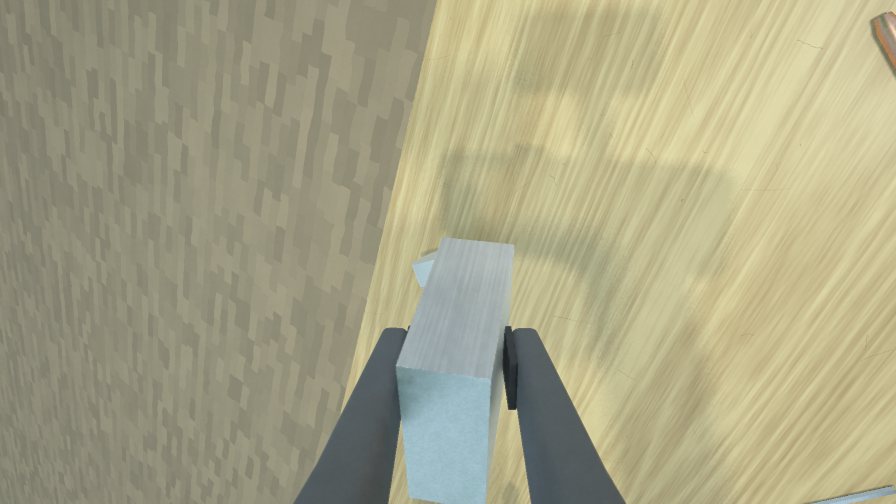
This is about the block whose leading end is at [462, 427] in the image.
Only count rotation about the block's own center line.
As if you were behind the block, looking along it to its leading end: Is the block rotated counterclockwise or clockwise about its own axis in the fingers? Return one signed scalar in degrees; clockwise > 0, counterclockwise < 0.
10
